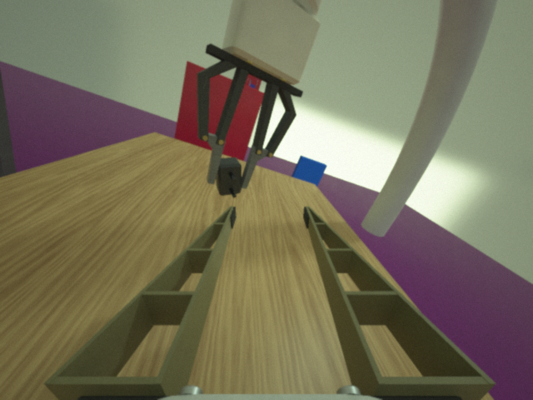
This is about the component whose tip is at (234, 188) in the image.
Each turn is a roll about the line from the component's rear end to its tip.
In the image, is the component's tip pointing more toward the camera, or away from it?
Toward
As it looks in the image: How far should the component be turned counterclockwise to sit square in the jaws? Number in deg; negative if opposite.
-17
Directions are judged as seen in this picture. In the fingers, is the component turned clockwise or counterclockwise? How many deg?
Counterclockwise, 17 degrees
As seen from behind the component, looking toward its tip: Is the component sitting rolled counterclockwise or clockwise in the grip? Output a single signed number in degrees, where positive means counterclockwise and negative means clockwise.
-17
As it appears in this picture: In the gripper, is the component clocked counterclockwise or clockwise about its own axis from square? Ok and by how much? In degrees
Counterclockwise, 17 degrees
